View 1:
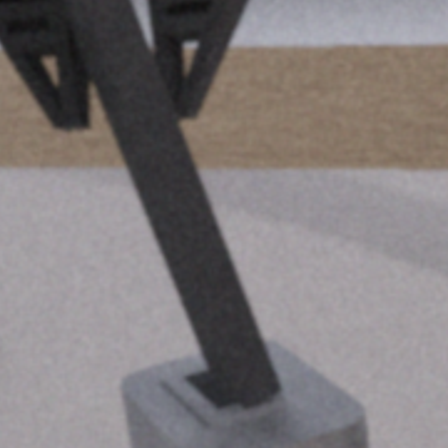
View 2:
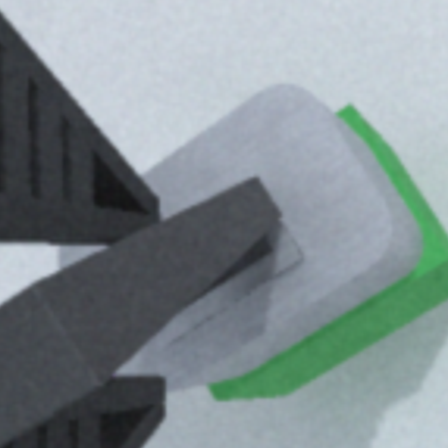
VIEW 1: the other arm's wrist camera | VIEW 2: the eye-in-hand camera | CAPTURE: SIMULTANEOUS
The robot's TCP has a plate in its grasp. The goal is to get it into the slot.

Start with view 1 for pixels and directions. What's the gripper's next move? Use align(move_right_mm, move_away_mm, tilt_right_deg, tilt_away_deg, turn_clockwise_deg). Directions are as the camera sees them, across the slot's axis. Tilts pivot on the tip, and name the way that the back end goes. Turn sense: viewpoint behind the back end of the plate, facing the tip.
align(-4.2, 3.2, 12, 4, -1)
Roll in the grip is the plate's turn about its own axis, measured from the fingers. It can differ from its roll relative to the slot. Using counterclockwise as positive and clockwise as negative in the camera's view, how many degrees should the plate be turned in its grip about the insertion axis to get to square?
-30°
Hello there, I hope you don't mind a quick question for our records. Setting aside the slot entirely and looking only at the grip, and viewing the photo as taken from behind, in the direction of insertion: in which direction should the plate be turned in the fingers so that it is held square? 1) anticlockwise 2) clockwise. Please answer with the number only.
2
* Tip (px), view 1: x=246, y=384
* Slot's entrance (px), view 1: x=221, y=386
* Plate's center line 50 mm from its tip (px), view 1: x=140, y=115
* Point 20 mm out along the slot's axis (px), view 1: x=204, y=274
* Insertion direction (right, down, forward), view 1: [0.11, 0.96, 0.26]
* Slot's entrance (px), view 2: x=208, y=261
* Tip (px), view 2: x=220, y=227
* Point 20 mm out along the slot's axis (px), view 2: x=161, y=255
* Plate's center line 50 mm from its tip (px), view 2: x=136, y=284
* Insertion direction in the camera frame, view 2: [0.34, -0.02, 0.94]
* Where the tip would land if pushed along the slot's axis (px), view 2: x=222, y=227
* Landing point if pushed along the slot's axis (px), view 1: x=247, y=389
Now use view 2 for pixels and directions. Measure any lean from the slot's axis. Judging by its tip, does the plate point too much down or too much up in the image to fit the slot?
up
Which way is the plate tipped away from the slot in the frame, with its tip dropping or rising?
rising
